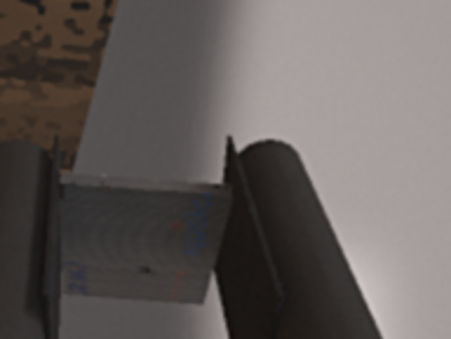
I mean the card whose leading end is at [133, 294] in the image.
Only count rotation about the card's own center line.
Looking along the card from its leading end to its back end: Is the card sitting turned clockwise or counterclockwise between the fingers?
Counterclockwise
